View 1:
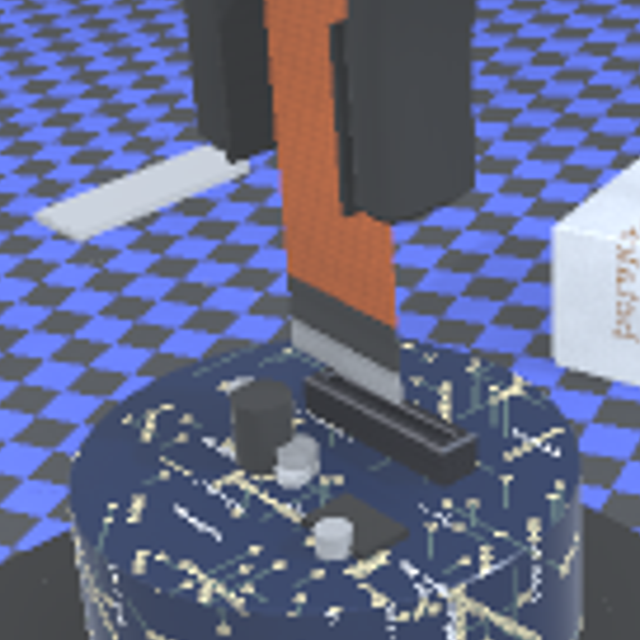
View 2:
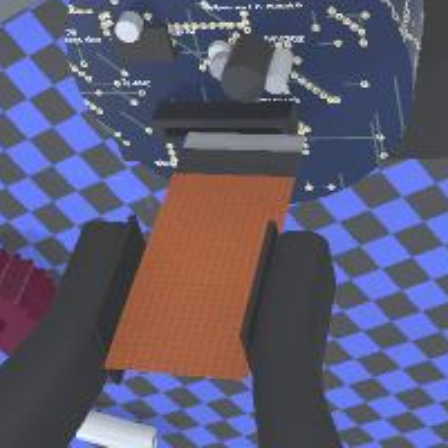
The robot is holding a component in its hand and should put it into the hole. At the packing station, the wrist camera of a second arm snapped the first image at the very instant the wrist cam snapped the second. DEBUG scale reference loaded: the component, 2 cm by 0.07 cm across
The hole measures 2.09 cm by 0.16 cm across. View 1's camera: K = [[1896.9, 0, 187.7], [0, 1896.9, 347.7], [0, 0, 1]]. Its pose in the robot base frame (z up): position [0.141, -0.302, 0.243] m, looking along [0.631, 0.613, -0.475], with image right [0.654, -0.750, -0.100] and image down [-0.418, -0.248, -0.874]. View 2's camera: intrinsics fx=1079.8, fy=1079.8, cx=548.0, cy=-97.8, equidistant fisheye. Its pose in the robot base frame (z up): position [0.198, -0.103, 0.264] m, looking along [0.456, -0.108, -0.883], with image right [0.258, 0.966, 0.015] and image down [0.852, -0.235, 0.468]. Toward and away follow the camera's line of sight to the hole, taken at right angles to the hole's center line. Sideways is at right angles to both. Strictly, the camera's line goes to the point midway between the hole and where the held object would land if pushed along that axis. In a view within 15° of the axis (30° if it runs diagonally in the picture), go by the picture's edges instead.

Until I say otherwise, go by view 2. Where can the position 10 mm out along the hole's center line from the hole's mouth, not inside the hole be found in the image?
[208, 172]
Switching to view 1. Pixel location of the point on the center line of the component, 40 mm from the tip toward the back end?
[323, 55]
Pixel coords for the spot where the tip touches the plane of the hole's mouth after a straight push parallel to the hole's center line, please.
[347, 393]
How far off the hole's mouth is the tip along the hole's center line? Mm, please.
3 mm
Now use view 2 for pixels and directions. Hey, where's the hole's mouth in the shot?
[221, 132]
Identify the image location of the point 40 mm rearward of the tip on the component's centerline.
[189, 320]
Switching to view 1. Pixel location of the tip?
[345, 373]
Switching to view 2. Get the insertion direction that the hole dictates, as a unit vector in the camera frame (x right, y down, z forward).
[-0.02, -0.47, 0.88]
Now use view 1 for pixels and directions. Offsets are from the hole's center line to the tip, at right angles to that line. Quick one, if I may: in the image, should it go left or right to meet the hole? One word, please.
right
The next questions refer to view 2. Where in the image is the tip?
[246, 135]
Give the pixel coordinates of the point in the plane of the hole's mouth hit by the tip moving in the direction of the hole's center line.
[249, 124]
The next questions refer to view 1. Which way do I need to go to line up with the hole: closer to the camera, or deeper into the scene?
Closer to the camera.
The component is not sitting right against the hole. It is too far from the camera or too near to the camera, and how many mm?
Too far from the camera, by 3 mm.
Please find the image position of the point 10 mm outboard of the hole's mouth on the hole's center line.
[382, 329]
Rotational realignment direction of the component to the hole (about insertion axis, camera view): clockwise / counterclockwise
counterclockwise
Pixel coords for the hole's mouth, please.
[387, 403]
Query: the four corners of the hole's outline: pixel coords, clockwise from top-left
[324, 376], [334, 371], [453, 433], [443, 438]
